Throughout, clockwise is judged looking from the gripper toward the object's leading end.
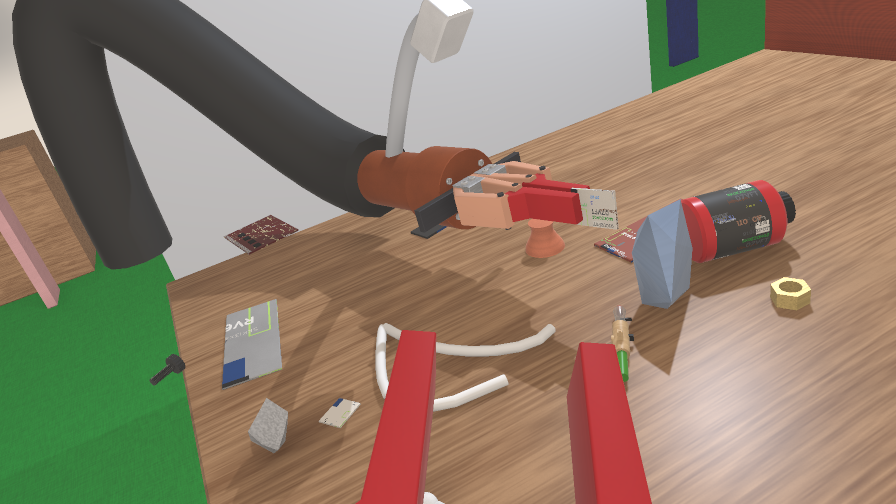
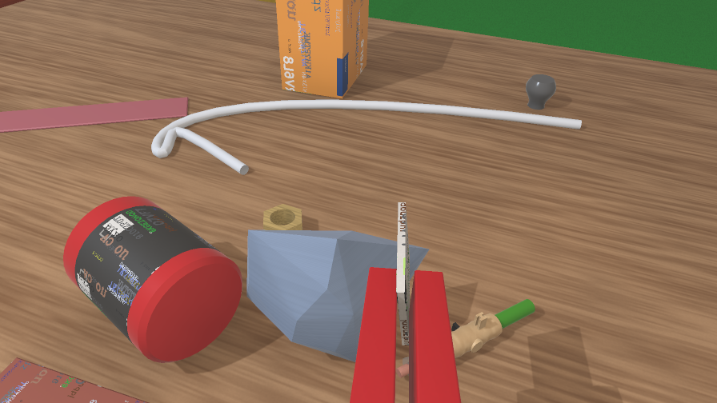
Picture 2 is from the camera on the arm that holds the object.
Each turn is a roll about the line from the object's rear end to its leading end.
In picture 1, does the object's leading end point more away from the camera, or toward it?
Toward
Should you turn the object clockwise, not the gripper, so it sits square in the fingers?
Yes
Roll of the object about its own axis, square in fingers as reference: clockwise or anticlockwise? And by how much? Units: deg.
8° anticlockwise
